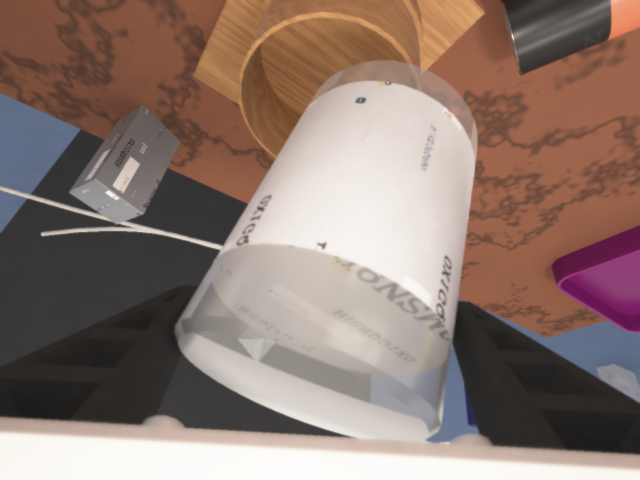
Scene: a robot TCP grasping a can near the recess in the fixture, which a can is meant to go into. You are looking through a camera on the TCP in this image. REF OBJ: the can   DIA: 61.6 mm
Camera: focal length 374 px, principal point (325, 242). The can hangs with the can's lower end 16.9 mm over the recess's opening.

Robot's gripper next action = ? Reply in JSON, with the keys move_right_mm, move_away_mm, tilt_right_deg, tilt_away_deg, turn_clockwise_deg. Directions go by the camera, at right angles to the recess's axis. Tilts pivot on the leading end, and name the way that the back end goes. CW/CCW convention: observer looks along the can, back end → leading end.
{"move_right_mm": -23.4, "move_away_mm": 1.3, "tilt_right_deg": 12, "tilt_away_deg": 1, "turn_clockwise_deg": 0}

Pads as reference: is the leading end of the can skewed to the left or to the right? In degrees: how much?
15° right
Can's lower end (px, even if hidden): (387, 141)
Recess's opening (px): (328, 111)
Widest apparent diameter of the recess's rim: 178 px
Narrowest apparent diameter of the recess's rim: 155 px
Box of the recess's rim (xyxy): [241, 17, 418, 175]
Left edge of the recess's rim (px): (242, 104)
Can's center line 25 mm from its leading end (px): (370, 188)
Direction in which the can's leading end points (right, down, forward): [0.31, -0.76, 0.57]
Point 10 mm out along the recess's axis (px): (325, 127)
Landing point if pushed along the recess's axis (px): (388, 113)
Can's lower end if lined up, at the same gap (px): (323, 139)
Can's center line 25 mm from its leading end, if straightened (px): (386, 191)
